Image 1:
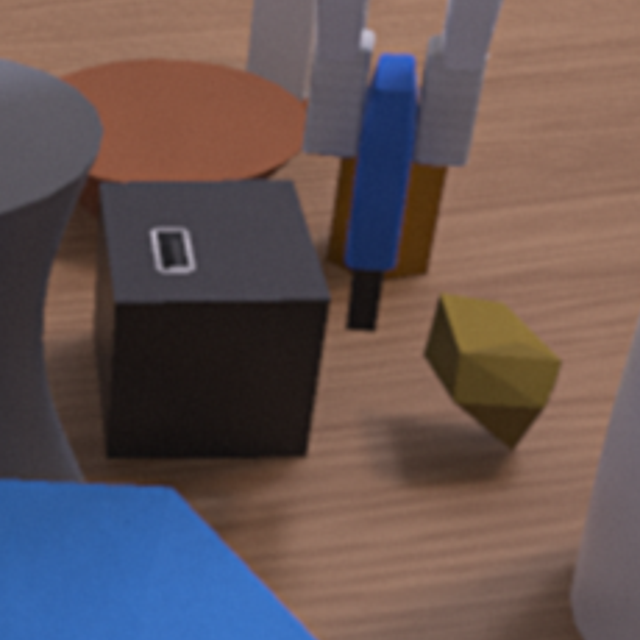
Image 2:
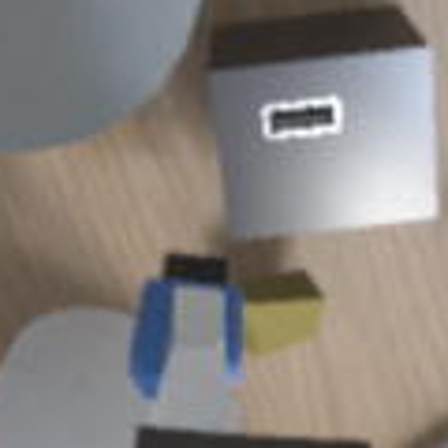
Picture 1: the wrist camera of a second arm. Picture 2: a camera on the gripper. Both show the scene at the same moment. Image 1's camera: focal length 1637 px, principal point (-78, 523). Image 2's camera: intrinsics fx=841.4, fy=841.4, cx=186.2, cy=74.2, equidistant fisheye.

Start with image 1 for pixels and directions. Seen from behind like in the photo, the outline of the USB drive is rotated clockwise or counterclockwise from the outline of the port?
clockwise

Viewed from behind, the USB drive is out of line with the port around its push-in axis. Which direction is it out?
Clockwise

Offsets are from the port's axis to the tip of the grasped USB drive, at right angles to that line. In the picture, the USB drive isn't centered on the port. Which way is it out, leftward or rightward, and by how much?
Rightward, 30 mm

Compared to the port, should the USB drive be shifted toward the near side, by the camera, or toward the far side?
Toward the far side, 17 mm.

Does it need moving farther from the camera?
Yes.
